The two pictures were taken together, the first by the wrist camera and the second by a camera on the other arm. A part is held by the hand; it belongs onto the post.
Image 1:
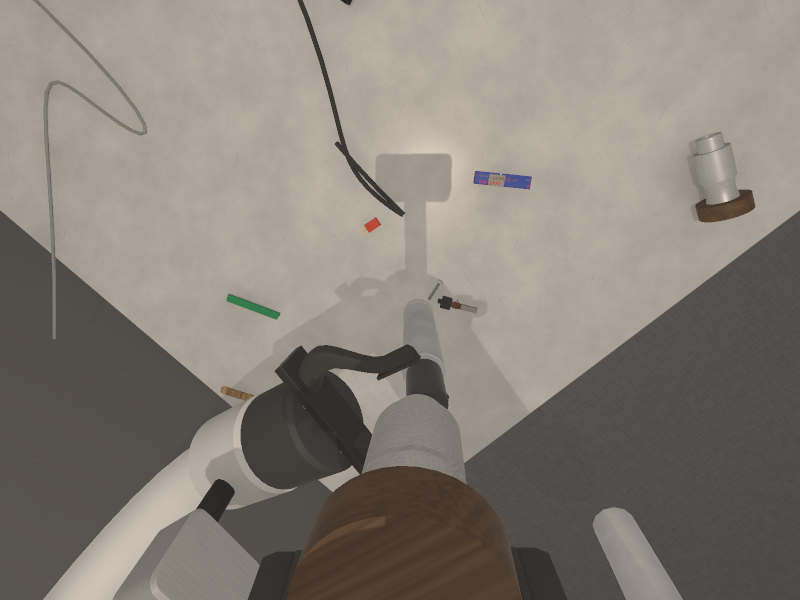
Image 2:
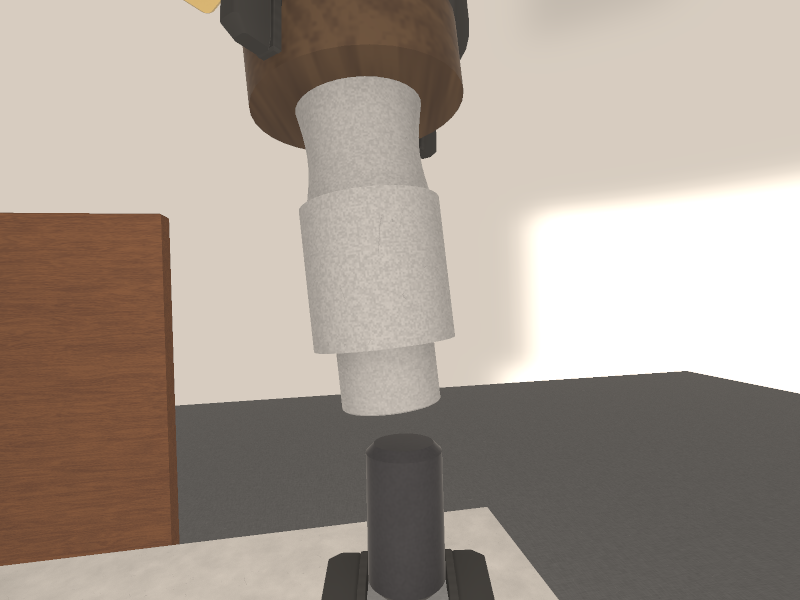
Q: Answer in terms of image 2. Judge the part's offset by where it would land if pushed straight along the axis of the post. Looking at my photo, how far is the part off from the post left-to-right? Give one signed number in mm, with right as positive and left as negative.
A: -2.6 mm
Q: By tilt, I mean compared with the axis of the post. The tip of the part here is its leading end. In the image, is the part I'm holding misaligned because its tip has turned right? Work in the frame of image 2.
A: Yes
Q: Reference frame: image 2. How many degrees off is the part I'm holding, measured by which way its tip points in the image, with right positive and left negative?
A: 5.1°
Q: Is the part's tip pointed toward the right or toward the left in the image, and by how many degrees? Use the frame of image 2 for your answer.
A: Toward the right, 5.1°
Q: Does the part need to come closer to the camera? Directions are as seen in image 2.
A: No.
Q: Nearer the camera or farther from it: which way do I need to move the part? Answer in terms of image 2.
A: Farther from it.
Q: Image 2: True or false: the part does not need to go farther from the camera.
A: False
